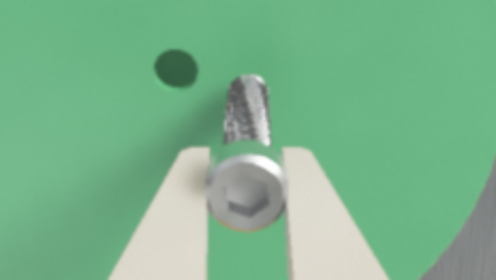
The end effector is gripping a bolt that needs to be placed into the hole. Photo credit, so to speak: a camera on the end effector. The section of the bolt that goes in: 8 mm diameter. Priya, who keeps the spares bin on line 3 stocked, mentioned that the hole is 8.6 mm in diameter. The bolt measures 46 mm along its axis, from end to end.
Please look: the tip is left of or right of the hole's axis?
right
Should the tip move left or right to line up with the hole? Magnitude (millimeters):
left, 14.0 mm
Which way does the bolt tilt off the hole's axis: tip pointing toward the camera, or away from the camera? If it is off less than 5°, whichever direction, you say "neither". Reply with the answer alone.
neither
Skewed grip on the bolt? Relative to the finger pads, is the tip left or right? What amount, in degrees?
right, 1°
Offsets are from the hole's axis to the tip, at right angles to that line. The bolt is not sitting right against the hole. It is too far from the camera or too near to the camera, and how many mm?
Too far from the camera, by 2.4 mm.
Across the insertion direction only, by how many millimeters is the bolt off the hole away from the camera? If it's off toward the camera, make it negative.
+2.4 mm
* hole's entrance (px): (175,70)
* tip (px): (247,93)
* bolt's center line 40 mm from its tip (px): (246,180)
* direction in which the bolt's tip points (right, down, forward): [0.02, -0.39, 0.92]
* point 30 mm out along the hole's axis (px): (163,128)
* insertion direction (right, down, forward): [0.01, -0.39, 0.92]
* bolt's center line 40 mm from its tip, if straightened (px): (249,182)
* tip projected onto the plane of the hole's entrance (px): (247,89)
